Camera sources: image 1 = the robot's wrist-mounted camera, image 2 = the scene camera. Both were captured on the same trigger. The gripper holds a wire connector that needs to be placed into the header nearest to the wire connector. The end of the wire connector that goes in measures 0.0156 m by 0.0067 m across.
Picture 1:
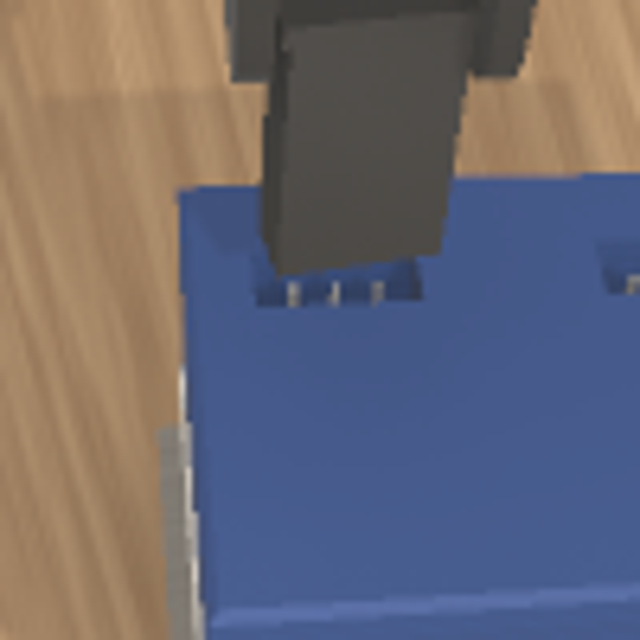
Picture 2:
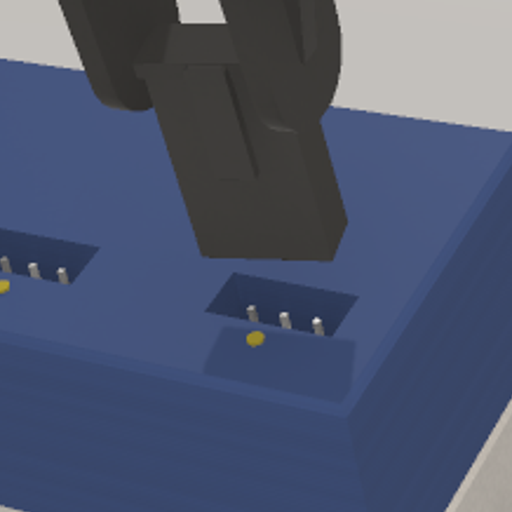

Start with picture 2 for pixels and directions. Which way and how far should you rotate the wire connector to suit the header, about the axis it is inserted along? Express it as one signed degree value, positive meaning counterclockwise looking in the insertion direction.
-9.6°

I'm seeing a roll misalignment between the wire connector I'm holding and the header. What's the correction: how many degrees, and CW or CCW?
9.6° CW

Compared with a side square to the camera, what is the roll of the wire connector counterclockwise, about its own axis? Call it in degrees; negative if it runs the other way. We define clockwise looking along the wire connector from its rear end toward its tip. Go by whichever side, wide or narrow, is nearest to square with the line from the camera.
-27.2

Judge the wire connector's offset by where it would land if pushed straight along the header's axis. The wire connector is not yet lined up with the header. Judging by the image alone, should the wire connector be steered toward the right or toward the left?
Toward the left

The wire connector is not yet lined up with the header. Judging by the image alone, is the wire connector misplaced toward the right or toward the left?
Toward the right

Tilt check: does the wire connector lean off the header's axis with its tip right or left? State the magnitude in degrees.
right, 3.0°

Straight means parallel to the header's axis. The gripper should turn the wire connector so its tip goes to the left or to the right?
So the tip goes to the left.

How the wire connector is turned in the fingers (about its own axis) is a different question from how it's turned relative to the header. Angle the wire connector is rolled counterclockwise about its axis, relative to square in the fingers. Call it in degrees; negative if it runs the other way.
9.6

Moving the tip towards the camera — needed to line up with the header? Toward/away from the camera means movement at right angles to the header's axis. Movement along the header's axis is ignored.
yes

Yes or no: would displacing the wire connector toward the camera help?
Yes

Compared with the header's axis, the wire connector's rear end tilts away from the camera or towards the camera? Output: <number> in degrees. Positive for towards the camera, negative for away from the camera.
1.5

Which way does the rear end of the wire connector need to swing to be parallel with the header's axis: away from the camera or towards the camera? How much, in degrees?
away, 1.5°
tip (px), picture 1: (348, 243)
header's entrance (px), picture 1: (336, 276)
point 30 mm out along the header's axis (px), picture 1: (353, 34)
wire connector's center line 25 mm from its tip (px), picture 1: (371, 24)
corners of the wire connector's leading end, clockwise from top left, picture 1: (258, 230), (417, 209), (439, 256), (276, 280)
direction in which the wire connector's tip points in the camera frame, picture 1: [-0.04, 0.58, 0.82]
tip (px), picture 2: (275, 241)
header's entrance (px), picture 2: (281, 304)
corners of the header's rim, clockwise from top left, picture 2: (233, 272), (359, 296), (331, 337), (204, 311)
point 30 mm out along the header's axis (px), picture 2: (231, 88)
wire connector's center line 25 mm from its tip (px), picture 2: (222, 65)
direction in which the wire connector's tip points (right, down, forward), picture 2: [0.28, 0.81, 0.51]
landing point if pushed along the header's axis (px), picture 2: (286, 290)
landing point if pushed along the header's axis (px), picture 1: (344, 294)

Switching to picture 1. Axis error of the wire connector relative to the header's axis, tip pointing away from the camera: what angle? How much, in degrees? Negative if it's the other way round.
-3.2
